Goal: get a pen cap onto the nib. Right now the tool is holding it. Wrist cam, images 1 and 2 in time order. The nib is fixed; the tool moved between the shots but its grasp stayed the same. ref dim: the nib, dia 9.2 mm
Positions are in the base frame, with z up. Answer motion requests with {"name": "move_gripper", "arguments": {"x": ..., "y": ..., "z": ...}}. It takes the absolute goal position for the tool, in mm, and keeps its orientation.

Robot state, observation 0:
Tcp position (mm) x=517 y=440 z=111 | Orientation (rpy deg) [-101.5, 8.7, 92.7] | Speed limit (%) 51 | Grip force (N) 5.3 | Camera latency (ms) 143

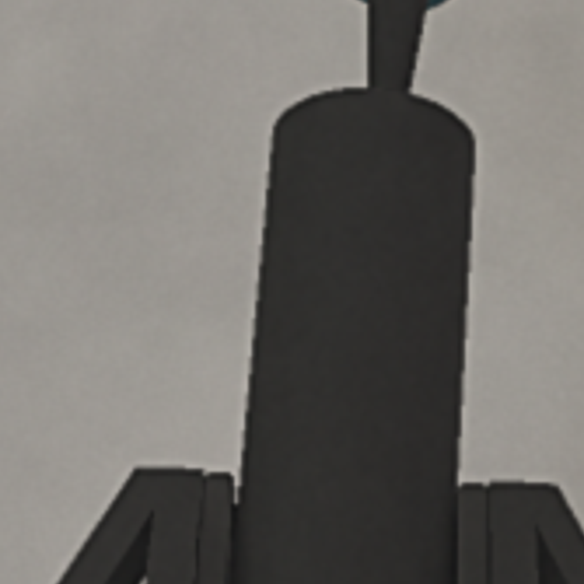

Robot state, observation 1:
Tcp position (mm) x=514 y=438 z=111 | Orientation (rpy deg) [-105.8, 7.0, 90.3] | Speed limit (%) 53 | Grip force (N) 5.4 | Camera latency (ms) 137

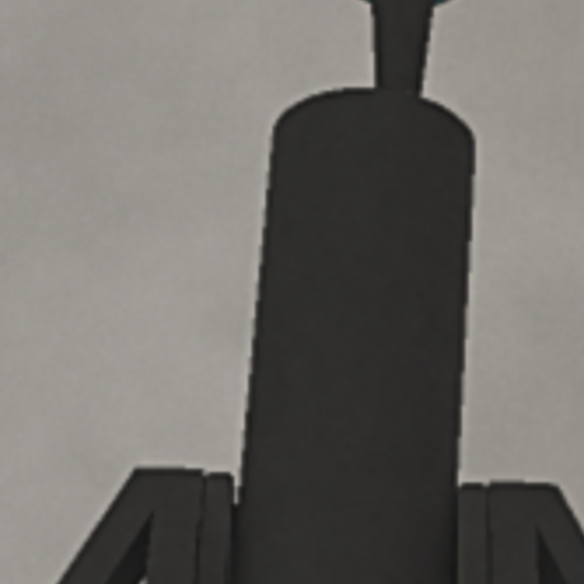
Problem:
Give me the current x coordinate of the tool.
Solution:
514 mm

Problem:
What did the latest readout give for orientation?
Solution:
[-105.8, 7.0, 90.3]

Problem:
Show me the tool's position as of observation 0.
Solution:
x=517 y=440 z=111
